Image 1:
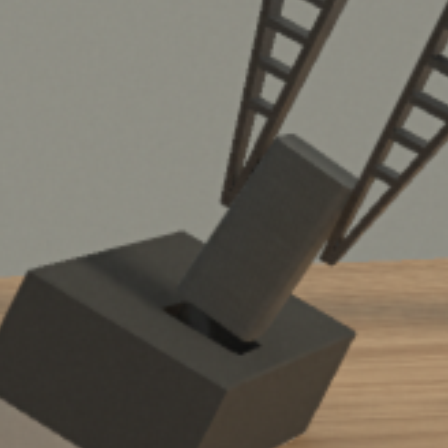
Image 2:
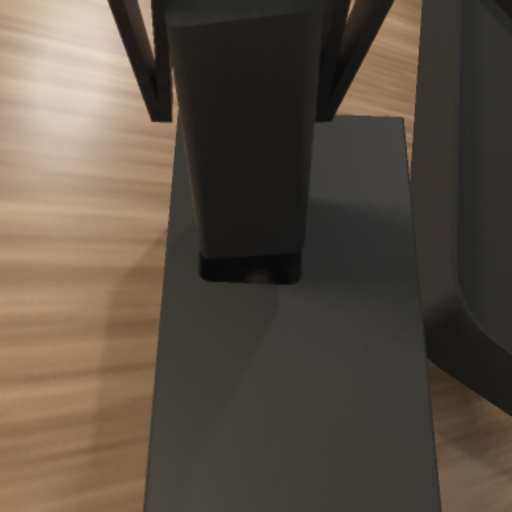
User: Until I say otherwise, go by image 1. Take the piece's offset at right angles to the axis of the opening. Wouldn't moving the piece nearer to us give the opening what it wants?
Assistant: No
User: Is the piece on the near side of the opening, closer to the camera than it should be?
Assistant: Yes
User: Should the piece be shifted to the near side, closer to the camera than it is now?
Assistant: No
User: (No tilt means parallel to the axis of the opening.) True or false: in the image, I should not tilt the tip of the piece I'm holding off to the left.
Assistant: True
